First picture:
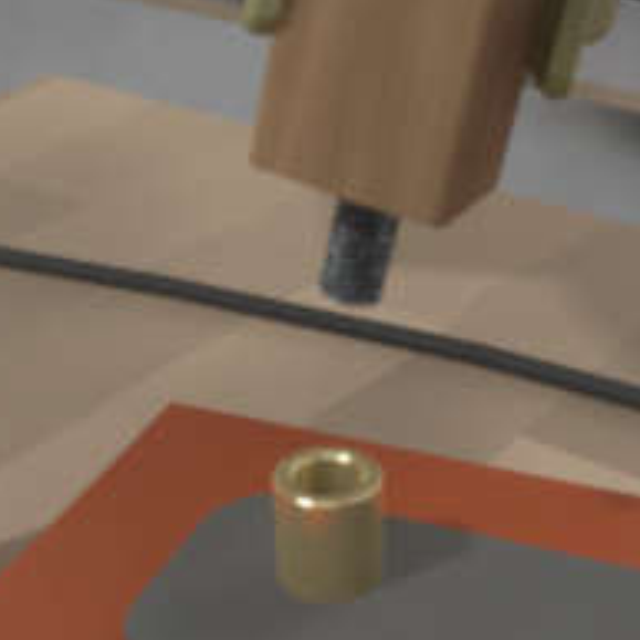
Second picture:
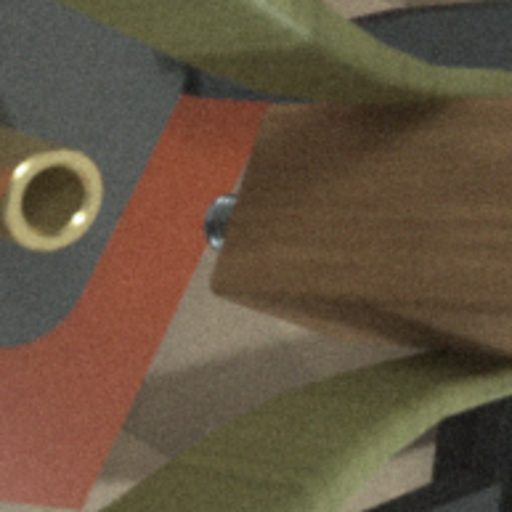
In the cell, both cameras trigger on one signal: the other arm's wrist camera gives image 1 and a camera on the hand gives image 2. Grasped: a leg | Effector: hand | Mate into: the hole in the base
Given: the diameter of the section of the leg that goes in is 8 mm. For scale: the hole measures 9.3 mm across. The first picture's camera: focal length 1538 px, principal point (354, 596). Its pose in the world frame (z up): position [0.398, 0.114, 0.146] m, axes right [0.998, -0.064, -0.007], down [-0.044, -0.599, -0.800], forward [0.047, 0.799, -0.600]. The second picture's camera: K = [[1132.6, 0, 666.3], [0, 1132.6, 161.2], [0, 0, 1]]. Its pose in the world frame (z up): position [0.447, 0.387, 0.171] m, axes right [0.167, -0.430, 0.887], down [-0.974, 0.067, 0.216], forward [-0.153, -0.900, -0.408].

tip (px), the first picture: (349, 295)
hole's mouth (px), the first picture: (327, 474)
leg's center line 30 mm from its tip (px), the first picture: (408, 39)
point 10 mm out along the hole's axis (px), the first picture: (326, 407)
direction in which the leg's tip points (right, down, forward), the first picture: [-0.22, 0.83, 0.52]
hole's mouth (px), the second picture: (56, 199)
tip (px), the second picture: (227, 224)
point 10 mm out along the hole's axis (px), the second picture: (107, 217)
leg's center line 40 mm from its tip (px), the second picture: (474, 231)
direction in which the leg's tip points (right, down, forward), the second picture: [-0.87, 0.01, 0.49]
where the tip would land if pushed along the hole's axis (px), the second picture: (83, 177)
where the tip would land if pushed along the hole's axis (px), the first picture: (351, 488)

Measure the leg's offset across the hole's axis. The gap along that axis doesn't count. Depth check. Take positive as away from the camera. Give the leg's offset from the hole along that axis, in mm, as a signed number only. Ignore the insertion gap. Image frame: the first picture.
-4

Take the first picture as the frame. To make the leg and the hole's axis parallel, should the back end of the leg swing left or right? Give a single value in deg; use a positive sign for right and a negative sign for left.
-13

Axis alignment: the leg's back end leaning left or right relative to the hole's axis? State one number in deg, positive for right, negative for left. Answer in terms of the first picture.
13

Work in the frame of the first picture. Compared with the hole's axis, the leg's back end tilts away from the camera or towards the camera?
away

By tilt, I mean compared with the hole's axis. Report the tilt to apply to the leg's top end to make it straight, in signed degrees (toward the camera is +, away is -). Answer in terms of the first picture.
+4°

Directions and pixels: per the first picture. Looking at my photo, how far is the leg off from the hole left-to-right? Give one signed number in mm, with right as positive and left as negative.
+3 mm

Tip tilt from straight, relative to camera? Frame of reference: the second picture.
8° away from the camera.

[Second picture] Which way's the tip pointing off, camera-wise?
Away from the camera.
